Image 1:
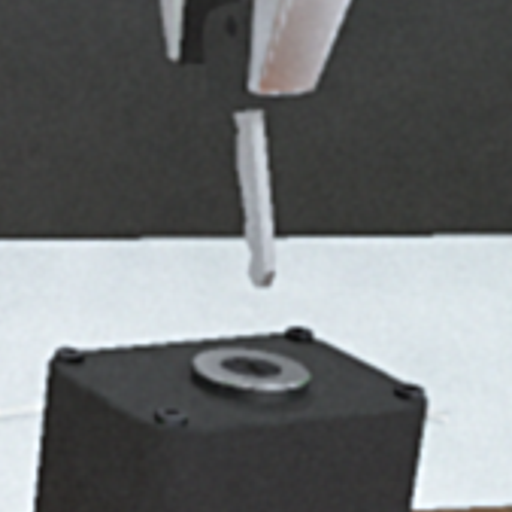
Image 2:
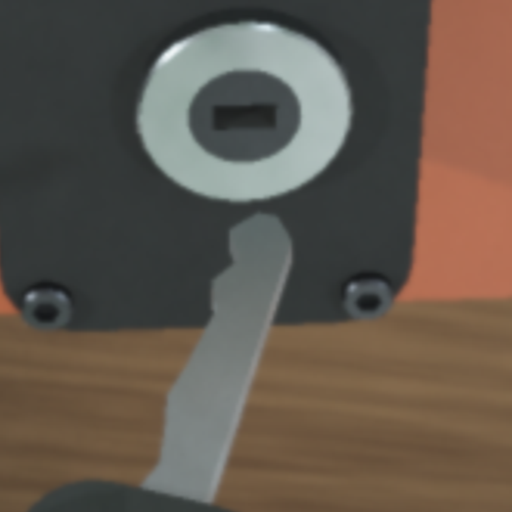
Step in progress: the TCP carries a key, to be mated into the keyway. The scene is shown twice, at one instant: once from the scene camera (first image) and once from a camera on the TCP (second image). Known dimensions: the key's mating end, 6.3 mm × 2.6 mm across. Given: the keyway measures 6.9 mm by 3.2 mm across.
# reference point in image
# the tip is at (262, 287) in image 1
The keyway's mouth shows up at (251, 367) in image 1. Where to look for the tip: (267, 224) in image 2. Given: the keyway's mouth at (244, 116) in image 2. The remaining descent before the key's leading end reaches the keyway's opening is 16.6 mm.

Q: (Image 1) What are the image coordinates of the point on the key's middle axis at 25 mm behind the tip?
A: (251, 157)
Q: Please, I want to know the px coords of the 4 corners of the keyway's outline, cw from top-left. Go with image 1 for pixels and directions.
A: (234, 362), (247, 361), (267, 372), (254, 373)
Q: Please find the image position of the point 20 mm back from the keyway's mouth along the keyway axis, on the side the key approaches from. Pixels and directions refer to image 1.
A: (263, 268)
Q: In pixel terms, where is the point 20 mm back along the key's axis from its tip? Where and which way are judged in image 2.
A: (212, 379)
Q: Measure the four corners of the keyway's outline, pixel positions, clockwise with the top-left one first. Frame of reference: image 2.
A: (212, 105), (277, 103), (276, 128), (212, 129)
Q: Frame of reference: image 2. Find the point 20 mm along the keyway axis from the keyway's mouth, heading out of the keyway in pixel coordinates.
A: (255, 242)
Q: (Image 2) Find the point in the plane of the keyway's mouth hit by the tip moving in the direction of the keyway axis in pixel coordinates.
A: (257, 121)
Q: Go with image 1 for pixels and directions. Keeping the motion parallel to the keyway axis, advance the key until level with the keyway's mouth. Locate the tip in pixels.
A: (252, 369)
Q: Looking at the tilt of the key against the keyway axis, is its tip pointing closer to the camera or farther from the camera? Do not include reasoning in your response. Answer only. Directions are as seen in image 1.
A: closer
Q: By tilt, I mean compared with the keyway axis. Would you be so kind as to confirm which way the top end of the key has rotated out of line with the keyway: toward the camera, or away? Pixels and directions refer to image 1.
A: Away
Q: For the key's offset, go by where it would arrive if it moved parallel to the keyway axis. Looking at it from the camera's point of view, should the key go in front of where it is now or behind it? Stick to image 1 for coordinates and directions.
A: behind
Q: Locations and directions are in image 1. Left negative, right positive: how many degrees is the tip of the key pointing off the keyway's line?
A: 13°
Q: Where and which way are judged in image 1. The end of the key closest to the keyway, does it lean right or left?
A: It leans right.
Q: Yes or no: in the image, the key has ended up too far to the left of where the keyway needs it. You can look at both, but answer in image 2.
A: No
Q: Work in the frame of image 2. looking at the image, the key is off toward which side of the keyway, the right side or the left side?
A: the right side
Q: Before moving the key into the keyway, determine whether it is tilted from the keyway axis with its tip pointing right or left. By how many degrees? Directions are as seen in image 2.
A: 18 degrees right
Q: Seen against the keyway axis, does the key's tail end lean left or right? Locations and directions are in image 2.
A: left
